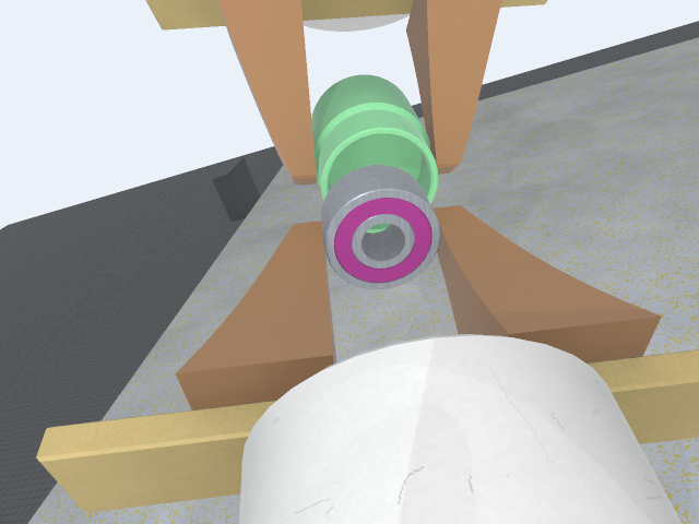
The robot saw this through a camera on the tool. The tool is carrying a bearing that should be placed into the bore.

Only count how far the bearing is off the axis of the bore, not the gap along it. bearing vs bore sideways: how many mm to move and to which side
4 mm, right
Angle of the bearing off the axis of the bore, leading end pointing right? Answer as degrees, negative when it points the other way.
-2
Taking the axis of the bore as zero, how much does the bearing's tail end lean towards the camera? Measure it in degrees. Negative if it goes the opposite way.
0
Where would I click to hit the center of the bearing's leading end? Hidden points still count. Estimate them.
(374, 215)
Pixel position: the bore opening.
(380, 185)
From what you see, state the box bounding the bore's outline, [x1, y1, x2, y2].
[328, 135, 431, 230]
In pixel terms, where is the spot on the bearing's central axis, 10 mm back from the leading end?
(381, 235)
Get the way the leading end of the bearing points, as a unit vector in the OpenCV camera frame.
[-0.11, -0.54, 0.83]
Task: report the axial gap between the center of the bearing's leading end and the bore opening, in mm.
13 mm
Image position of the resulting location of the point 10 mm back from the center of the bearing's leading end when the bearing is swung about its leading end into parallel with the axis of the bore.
(379, 235)
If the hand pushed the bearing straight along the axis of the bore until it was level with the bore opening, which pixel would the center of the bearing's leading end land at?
(368, 192)
